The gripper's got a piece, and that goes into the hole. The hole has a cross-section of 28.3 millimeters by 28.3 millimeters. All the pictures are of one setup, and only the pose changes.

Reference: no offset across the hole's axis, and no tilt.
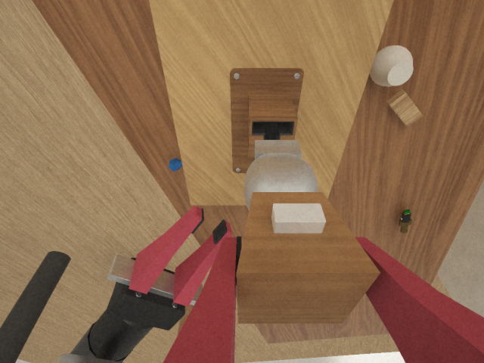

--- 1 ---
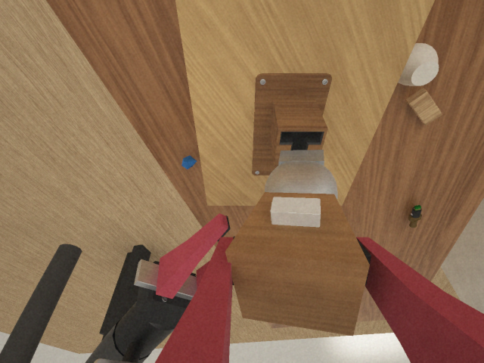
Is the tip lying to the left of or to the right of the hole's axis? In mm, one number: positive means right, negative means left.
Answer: -1.4
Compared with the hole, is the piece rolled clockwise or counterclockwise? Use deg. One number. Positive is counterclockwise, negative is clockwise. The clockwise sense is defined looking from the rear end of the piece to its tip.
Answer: 9
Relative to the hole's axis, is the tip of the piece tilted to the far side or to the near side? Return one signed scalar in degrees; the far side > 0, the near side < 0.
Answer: 13
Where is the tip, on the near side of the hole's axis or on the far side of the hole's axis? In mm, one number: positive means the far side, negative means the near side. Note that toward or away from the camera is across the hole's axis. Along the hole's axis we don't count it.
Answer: 2.9
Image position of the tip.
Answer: (301, 166)
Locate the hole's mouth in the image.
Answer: (299, 148)
